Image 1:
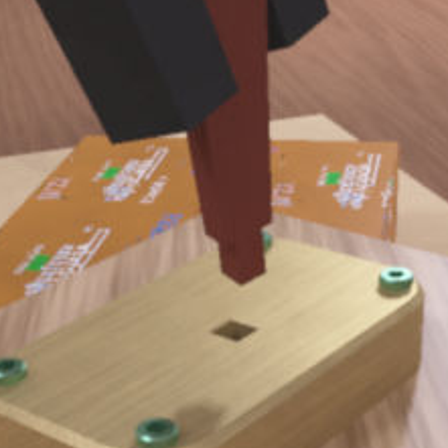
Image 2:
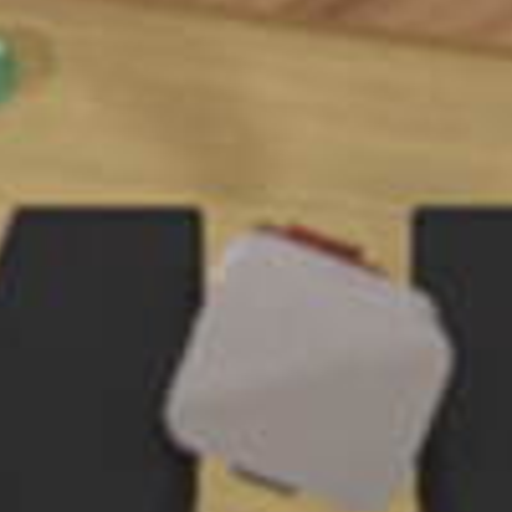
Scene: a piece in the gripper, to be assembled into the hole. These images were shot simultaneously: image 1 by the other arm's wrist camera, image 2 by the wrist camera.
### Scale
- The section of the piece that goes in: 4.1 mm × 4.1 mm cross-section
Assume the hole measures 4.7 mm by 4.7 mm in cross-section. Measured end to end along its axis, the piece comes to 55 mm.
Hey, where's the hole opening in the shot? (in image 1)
[234, 329]
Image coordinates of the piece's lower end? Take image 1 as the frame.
[243, 273]
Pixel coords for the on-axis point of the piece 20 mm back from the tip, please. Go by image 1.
[228, 127]
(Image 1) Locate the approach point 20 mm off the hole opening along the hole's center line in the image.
[226, 182]
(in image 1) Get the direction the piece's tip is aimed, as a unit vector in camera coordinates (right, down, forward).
[0.06, 0.72, 0.69]
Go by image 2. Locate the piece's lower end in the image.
[308, 264]
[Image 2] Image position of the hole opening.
[324, 277]
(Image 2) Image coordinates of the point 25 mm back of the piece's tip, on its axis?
[308, 308]
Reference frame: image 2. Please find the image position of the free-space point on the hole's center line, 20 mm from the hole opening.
[263, 330]
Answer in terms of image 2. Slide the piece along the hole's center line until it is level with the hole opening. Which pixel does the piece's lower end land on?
[332, 244]
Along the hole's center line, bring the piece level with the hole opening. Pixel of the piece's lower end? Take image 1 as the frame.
[246, 334]
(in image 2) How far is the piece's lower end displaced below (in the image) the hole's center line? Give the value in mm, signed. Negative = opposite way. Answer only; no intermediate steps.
-2.1
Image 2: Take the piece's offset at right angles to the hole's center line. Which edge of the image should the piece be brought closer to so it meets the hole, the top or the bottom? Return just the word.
bottom
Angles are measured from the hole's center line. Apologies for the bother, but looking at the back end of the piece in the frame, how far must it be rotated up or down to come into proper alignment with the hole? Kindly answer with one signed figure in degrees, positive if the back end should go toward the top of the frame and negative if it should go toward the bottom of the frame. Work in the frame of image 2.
-3.3°
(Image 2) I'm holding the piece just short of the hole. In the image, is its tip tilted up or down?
Down
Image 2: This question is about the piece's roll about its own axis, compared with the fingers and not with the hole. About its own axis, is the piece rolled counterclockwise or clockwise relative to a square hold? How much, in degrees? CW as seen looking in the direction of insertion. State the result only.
21.4° clockwise
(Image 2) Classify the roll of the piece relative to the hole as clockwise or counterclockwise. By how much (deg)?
13.8° clockwise
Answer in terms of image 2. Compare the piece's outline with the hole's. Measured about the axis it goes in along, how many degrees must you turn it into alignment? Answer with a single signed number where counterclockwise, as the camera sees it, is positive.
+13.8 degrees
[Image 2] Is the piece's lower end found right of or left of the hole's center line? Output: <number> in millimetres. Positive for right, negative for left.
0.5
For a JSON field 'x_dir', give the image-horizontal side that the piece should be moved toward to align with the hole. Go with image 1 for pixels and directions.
left
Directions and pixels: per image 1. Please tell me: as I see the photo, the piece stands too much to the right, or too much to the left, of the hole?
Too much to the right
